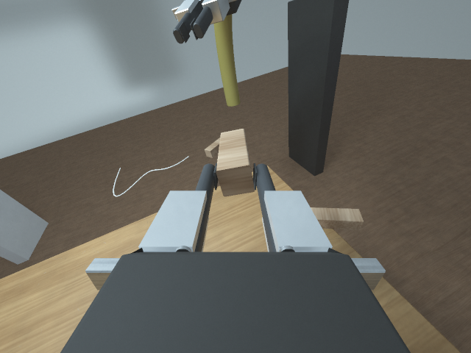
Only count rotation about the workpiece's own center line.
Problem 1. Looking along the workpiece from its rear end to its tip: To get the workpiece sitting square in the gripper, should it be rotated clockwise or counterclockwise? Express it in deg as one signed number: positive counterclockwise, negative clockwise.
-11
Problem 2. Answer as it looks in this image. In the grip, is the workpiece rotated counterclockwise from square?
Yes
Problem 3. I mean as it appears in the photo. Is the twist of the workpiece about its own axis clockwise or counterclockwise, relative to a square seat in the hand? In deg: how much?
Counterclockwise, 11 degrees
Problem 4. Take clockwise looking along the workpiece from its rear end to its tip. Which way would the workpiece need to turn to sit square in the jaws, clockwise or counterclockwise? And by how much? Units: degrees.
Clockwise, 11 degrees
